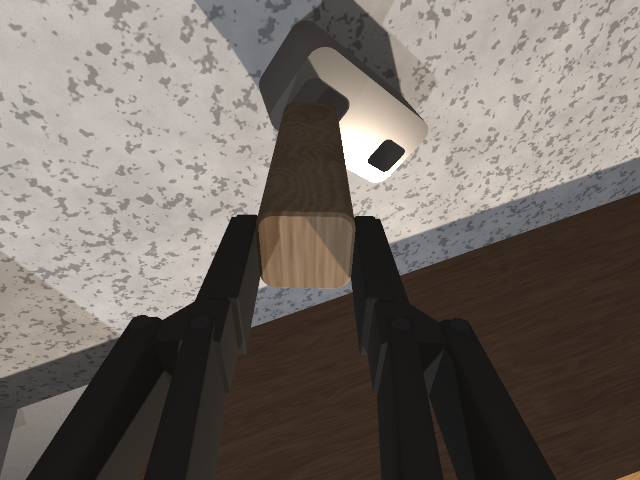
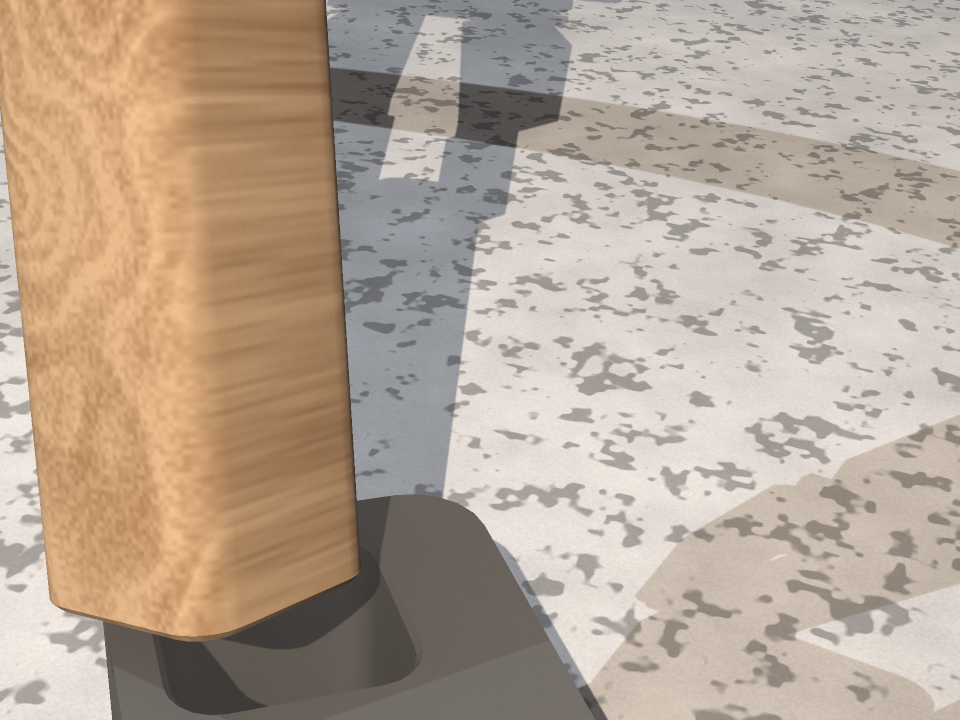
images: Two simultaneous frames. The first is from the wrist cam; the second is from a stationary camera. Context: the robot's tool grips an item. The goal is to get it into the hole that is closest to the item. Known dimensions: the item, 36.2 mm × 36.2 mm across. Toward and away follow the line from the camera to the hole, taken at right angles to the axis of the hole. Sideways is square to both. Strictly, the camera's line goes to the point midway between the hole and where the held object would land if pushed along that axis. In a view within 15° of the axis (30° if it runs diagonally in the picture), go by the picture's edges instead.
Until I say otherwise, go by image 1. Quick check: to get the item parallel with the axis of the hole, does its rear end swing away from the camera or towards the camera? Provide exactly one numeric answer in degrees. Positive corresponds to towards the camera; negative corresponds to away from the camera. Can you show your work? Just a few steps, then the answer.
Leading end at (310, 129)
50 mm back along its center line: (309, 158)
If it were straight, that would be at (331, 173)
The difference has a component of 20.0 px towards the camera
At about 1.33 px/mm, that's 20.0 / 1.33 = 15.0 mm
Its rear end leans asin(15.0 / 50) = 17° that way, so its leading end points away from the camera
So: -17
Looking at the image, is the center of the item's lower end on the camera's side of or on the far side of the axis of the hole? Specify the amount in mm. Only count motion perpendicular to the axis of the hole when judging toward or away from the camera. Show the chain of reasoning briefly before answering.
Image 1: leading end at (310, 129), hole at (316, 111)
Image 2: leading end at (208, 590), hole at (280, 616)
Let g be the gap along the axis, d the offset away from image 1's camera, and s the offset to the right in image 1
s ≈ -9.3 mm
In image 1 it looks 8.2 mm out along the axis: 0.53 g + 0.85 d + 0.03 s = 8.2
In image 2 it looks 4.3 mm out along the axis: 0.78 g - 0.6 d - 0.18 s = 4.3
Solving: g = 7.5 mm, d = 5.3 mm
So: Far side, 5.3 mm
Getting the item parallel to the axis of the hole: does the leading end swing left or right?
Left
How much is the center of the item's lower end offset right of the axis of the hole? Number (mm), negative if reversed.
-9.3
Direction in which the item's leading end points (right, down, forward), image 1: [-0.01, -0.58, 0.82]
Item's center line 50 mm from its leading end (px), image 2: (181, 255)
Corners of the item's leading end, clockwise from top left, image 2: (42, 606), (211, 544), (369, 574), (206, 647)
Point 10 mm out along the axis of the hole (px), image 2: (279, 563)
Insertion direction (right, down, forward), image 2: [-0.05, 0.88, 0.48]
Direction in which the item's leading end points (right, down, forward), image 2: [0.05, 0.98, 0.17]
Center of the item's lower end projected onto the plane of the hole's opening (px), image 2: (210, 629)
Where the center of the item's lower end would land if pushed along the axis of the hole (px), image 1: (307, 124)
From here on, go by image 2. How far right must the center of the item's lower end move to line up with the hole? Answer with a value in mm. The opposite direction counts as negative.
10.5
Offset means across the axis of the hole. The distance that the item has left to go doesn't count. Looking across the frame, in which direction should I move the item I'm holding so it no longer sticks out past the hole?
To the right.
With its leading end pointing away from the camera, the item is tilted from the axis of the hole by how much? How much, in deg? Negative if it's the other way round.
-19
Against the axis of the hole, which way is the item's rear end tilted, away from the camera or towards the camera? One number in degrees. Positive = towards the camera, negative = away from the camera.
-19
